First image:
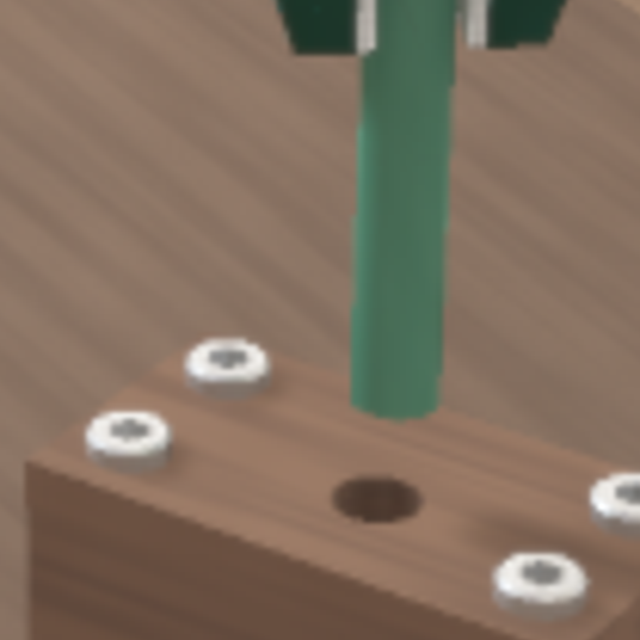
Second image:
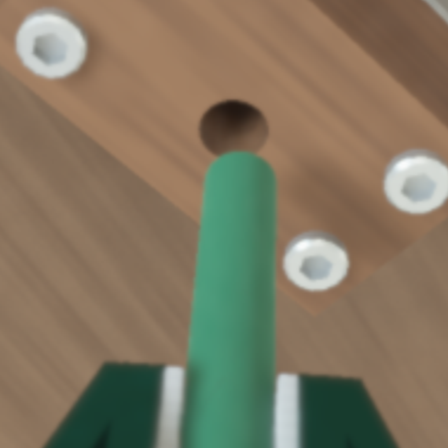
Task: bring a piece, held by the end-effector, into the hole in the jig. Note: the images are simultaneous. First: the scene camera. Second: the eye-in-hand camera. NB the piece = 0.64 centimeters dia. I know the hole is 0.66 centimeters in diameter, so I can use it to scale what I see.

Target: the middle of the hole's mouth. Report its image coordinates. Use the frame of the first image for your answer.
(376, 499)
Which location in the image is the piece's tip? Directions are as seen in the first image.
(394, 399)
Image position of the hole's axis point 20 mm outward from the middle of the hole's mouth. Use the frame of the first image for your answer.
(383, 258)
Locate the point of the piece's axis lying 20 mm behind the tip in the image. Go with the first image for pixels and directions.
(404, 148)
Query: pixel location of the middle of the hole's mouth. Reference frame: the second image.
(233, 130)
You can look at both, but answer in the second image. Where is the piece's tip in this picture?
(240, 182)
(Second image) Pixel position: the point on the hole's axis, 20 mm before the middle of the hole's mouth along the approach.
(221, 257)
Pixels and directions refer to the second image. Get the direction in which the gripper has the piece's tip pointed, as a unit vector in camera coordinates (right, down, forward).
[0.07, -0.56, 0.82]
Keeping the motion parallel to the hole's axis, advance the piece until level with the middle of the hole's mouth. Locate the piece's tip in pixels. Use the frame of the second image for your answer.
(244, 133)
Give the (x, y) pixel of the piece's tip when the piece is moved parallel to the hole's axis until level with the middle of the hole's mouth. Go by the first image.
(391, 500)
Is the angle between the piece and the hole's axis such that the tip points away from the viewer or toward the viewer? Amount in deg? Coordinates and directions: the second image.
1.9° away
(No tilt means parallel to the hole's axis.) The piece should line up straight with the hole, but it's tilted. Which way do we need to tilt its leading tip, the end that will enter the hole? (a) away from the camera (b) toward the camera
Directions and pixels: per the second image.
b
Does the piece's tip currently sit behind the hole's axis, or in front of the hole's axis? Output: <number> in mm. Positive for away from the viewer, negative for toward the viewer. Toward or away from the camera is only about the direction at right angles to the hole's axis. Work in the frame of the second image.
+0.2
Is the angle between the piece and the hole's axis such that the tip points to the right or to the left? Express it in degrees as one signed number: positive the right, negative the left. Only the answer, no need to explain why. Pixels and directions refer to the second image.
-0.8
